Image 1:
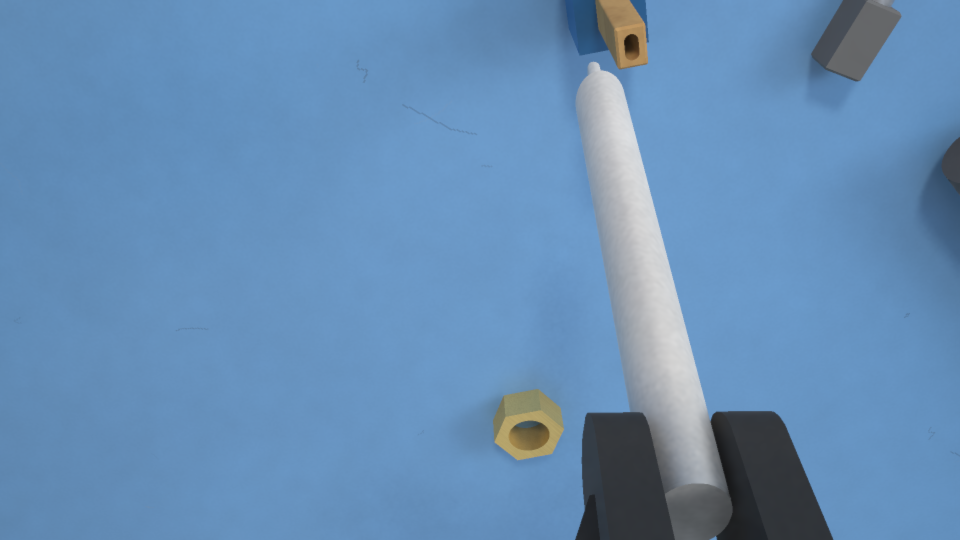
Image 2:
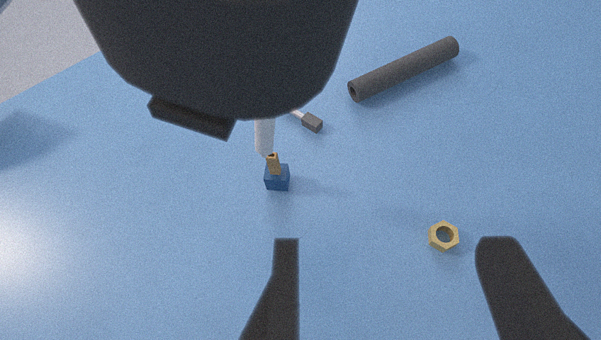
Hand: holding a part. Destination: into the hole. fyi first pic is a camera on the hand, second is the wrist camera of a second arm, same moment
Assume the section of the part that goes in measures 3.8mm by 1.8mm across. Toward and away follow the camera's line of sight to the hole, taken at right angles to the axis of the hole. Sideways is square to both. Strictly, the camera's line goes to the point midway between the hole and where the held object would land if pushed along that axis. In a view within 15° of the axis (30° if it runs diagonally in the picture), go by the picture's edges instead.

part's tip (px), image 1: [593, 70]
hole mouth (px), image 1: [631, 47]
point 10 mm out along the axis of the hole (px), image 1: [644, 69]
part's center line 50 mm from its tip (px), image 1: [647, 320]
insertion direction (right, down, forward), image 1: [-0.03, -0.55, 0.84]
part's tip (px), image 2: [263, 156]
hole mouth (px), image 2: [271, 155]
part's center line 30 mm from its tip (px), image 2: [264, 130]
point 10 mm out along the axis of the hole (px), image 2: [268, 146]
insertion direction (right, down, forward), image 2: [0.07, 0.47, 0.88]
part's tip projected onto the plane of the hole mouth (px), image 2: [266, 165]
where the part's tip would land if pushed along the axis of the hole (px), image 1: [583, 47]
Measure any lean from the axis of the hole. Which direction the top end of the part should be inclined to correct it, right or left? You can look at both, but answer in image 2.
It should be inclined to the left.
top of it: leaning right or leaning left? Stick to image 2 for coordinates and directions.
right
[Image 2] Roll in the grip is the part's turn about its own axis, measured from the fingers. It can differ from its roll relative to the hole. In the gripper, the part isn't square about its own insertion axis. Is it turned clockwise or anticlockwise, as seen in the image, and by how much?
anticlockwise, 8°
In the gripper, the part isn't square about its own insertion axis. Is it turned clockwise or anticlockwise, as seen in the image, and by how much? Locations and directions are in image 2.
anticlockwise, 8°
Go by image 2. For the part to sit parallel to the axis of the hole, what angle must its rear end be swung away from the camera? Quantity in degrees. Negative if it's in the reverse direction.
+7
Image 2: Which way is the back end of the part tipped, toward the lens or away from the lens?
Toward the lens
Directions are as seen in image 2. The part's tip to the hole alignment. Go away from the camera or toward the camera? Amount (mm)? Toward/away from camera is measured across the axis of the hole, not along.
away, 6.4 mm
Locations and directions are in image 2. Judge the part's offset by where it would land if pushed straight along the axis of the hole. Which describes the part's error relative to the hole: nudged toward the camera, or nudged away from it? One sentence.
It's nudged toward the camera.
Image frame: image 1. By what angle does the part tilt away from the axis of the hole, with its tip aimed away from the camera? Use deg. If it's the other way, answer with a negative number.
-9
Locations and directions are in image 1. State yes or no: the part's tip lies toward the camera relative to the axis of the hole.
yes
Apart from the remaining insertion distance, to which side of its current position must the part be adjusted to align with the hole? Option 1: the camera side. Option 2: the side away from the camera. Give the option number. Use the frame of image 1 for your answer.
2
